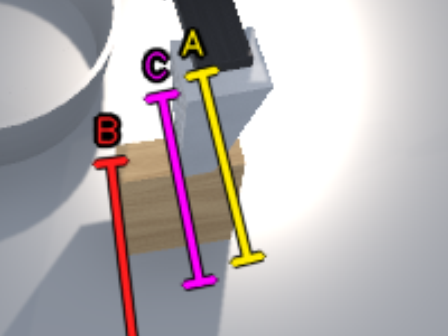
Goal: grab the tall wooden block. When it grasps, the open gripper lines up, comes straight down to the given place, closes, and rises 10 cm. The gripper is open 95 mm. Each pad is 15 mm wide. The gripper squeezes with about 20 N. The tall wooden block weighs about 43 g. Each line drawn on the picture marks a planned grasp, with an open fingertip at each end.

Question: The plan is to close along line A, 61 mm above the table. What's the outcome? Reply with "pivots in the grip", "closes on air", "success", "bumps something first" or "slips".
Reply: success
